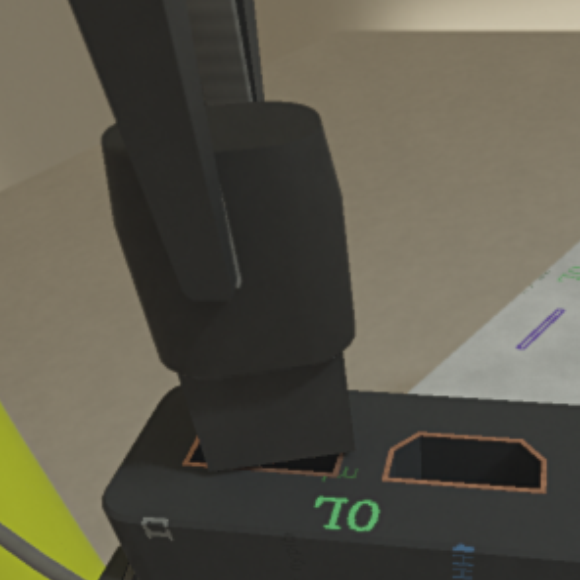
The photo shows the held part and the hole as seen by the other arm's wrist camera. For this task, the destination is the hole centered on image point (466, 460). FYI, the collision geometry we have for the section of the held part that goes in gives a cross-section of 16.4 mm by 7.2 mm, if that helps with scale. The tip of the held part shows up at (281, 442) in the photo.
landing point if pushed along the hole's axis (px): (282, 447)
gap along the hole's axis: 1 mm
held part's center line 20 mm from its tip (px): (245, 276)
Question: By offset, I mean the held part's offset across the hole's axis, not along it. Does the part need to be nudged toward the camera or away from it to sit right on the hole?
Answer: Toward it
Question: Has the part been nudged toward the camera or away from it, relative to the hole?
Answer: Away from it
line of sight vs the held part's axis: 52°
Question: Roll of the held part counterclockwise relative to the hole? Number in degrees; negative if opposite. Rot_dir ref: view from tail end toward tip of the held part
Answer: 19
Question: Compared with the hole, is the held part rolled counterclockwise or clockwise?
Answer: counterclockwise
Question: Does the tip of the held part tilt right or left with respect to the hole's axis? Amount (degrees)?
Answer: 0°
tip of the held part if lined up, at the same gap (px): (466, 455)
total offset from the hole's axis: 21 mm
